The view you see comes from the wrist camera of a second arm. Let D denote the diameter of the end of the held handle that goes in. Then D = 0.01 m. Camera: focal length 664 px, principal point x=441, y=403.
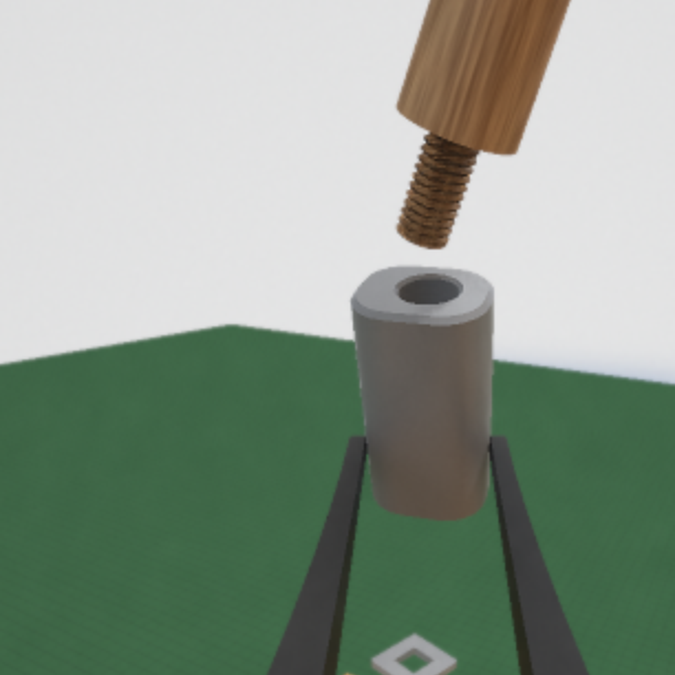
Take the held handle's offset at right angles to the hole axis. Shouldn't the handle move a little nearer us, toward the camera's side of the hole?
Yes

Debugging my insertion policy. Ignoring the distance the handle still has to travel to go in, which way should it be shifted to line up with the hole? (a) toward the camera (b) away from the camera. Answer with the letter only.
a

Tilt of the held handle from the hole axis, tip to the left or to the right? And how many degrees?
20° left

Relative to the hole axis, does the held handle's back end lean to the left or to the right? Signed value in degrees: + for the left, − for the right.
-20

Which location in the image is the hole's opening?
x=428, y=288

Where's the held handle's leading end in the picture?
x=421, y=237

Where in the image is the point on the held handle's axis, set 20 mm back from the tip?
x=458, y=125

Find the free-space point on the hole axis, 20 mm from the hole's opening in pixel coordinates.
x=424, y=179

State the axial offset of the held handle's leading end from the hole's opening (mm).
9.2

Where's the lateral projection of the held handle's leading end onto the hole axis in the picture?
x=427, y=241

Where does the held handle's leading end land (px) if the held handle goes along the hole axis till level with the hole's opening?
x=423, y=284
